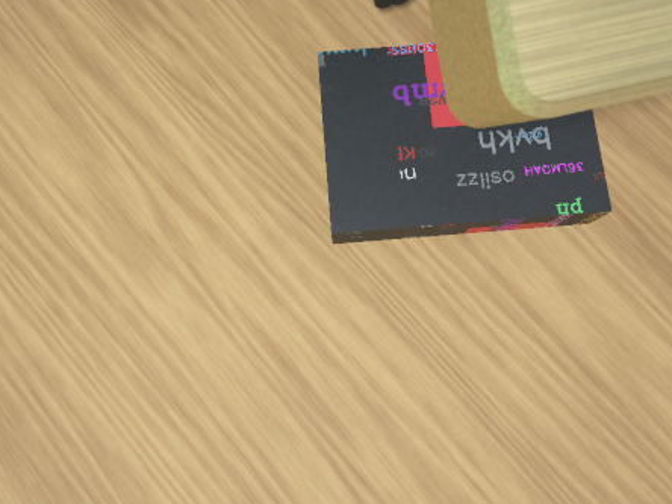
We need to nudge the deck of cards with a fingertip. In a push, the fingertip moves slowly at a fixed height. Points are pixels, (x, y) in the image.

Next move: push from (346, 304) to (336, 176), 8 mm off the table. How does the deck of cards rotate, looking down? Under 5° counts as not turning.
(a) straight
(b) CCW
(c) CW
c
